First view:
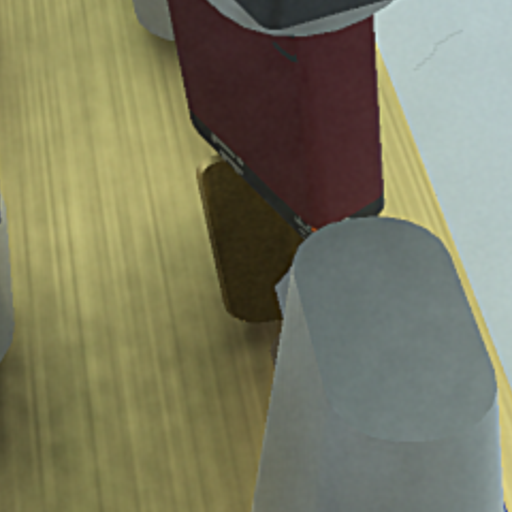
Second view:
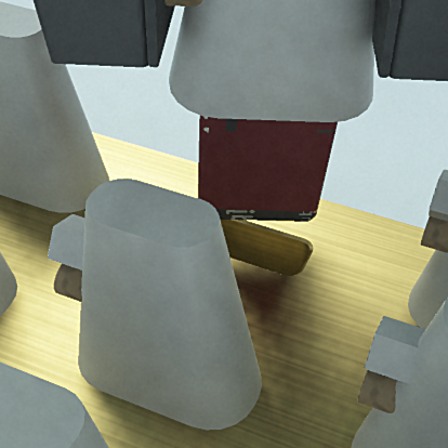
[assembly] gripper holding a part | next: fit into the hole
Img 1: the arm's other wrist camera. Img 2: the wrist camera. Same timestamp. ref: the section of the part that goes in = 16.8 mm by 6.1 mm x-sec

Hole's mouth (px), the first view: (263, 230)
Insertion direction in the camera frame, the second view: [-0.01, 0.66, 0.75]

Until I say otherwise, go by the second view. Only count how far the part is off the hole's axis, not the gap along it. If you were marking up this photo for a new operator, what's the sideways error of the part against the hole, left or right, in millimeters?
Right, 1.1 mm

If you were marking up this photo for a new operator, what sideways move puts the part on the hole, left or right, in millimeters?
Left, 1.1 mm
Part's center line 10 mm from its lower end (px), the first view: (271, 63)
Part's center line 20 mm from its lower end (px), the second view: (270, 95)

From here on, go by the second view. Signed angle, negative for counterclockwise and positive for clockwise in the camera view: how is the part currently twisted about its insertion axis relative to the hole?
-24.9°

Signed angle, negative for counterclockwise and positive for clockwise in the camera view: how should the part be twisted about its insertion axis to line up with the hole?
24.9°

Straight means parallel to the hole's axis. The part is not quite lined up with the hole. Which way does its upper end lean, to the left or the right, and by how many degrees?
To the right, 3.4°

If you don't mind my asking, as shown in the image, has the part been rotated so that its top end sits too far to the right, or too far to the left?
Its top end sits 3.4° too far to the right.
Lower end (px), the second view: (256, 204)
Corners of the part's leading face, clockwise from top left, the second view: (200, 187), (310, 191), (313, 222), (199, 218)

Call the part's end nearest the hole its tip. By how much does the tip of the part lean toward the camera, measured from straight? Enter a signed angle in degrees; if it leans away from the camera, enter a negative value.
-7.6°

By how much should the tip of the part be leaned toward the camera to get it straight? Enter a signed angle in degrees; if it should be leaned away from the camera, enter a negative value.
7.6°
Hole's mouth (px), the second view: (247, 241)
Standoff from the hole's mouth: 6.2 mm

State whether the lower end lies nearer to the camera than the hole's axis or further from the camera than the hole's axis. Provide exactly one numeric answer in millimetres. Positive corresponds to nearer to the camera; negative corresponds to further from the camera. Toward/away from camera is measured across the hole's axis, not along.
-1.3
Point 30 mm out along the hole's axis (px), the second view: (251, 58)
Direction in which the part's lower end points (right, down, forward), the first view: [0.14, 0.61, 0.78]
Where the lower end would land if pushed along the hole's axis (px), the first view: (285, 232)
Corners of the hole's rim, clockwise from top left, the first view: (197, 160), (290, 148), (337, 307), (233, 322)
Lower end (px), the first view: (285, 167)
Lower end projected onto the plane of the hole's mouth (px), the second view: (255, 235)

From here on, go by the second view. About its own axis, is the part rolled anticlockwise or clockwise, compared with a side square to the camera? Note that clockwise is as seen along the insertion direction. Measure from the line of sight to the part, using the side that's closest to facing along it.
Anticlockwise
